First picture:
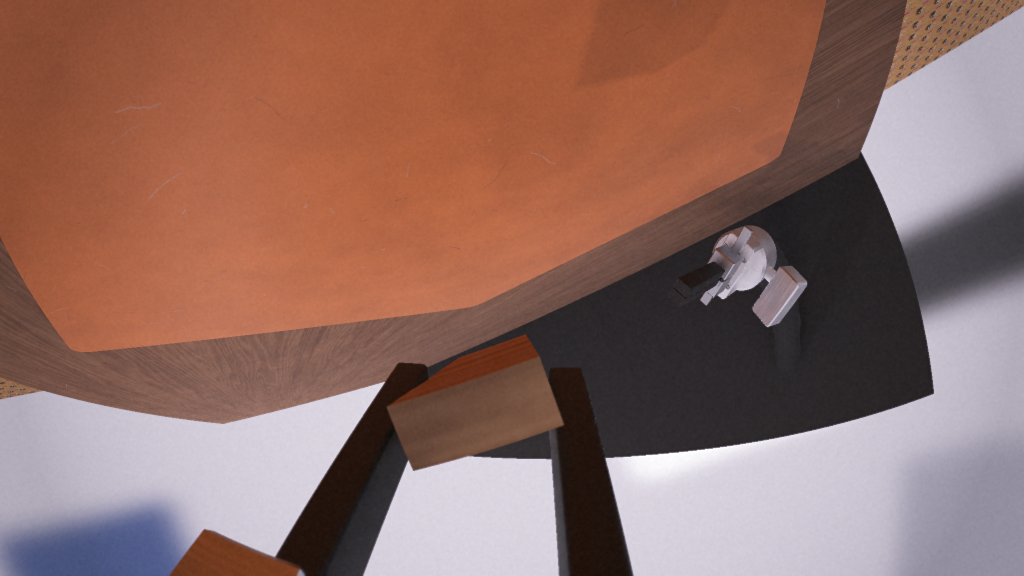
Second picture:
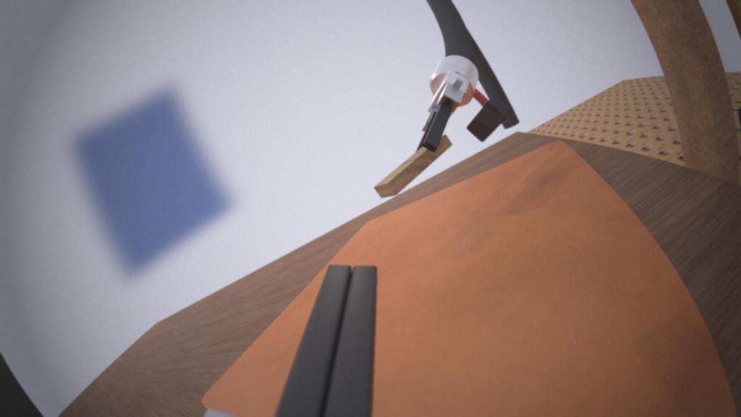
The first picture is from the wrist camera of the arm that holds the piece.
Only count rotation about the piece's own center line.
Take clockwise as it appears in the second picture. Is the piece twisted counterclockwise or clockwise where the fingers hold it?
clockwise

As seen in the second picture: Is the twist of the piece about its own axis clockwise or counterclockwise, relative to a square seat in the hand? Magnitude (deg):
20 degrees clockwise

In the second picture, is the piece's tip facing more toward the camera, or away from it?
toward
